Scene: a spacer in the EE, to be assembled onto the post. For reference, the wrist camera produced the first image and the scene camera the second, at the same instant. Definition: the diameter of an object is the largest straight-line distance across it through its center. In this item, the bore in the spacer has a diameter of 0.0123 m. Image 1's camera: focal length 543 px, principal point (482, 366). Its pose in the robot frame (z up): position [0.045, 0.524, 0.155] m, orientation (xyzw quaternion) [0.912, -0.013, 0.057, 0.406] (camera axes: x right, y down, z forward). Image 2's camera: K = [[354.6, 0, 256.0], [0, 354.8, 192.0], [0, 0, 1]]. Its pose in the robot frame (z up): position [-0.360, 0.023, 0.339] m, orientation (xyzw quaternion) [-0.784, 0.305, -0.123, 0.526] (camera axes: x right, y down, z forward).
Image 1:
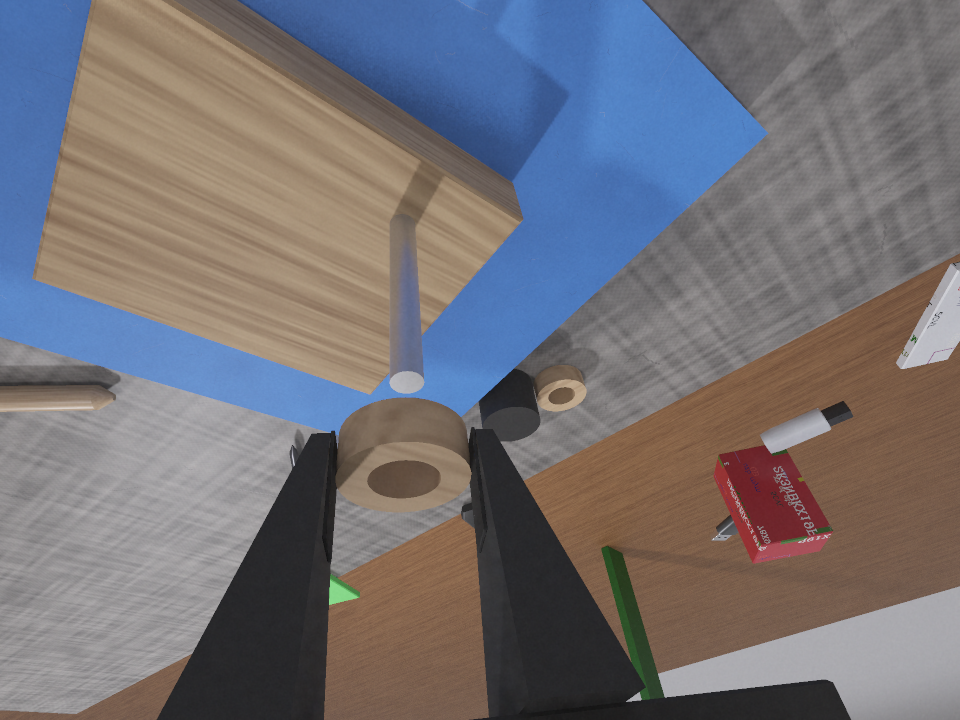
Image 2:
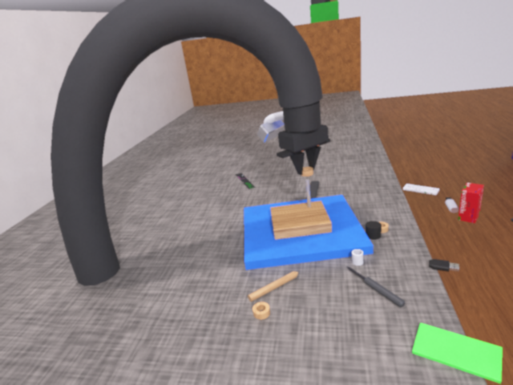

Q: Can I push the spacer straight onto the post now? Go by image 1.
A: Yes. It's lined up and straight, so push it straight on.
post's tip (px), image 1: (407, 382)
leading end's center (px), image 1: (404, 436)
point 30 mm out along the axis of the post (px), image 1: (411, 529)
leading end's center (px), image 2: (306, 174)
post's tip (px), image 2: (307, 179)
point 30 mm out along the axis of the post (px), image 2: (306, 164)
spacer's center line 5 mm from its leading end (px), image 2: (306, 171)
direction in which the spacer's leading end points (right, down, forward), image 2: [0.13, 0.90, 0.42]
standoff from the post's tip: 12 mm
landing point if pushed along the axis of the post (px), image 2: (307, 180)
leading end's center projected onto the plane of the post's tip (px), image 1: (402, 386)
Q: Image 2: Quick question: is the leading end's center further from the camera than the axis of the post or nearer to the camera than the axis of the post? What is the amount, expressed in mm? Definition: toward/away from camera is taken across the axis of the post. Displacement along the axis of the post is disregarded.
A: 1 mm nearer
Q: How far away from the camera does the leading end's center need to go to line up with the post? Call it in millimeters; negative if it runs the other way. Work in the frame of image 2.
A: 1
